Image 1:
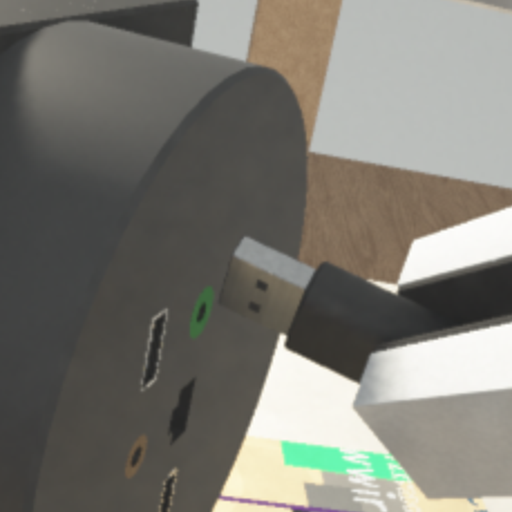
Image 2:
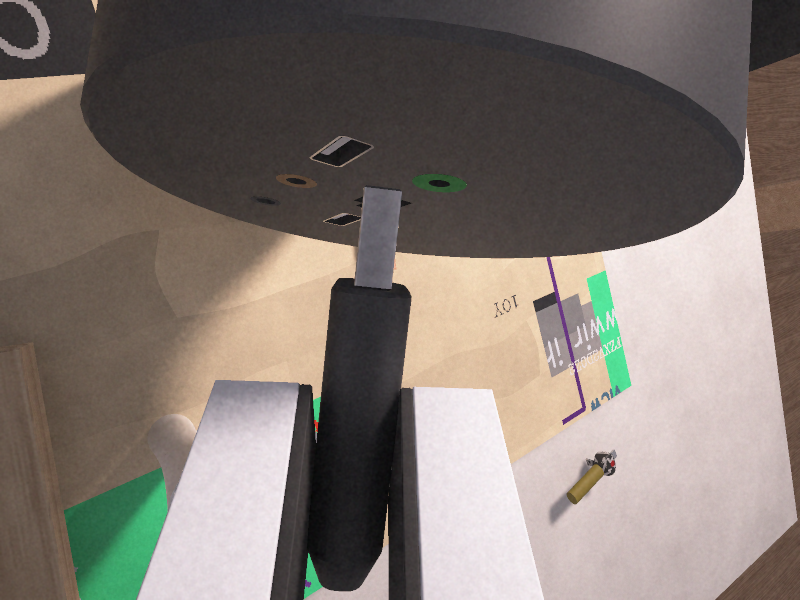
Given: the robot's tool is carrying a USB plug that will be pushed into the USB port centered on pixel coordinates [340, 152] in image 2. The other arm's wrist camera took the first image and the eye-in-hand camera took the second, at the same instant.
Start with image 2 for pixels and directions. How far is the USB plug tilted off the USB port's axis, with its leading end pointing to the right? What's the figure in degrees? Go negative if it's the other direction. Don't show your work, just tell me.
-1
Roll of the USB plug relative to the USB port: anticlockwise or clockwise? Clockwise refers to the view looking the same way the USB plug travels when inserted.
anticlockwise
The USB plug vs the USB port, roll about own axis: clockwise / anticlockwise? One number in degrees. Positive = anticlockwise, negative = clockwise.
26
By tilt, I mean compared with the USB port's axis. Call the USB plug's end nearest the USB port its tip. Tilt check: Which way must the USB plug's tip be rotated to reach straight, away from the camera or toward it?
The tip must be rotated 12° away from the camera.
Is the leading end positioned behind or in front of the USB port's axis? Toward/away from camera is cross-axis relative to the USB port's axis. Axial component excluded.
in front
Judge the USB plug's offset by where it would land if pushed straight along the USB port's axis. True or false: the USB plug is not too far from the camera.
True
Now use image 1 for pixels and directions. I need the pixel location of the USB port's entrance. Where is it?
(154, 350)
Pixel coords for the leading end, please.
(229, 270)
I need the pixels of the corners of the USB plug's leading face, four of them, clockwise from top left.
(243, 234), (228, 284), (216, 304), (231, 254)
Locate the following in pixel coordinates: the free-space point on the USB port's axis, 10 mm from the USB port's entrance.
(209, 369)
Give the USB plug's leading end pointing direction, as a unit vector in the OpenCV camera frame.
[-0.89, -0.44, 0.13]
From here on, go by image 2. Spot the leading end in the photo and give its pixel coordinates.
(381, 191)
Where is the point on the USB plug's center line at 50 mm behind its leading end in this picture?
(343, 555)
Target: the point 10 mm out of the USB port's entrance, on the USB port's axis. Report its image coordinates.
(332, 213)
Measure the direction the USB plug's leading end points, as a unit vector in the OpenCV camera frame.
[0.11, -0.99, -0.12]
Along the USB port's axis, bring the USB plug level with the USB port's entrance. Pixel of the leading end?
(390, 113)
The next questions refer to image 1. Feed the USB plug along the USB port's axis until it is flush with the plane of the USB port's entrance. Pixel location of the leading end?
(168, 250)
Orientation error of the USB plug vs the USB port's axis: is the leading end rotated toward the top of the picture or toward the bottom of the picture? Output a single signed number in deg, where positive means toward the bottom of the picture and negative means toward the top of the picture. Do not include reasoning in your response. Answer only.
-7
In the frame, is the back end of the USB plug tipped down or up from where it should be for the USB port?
down
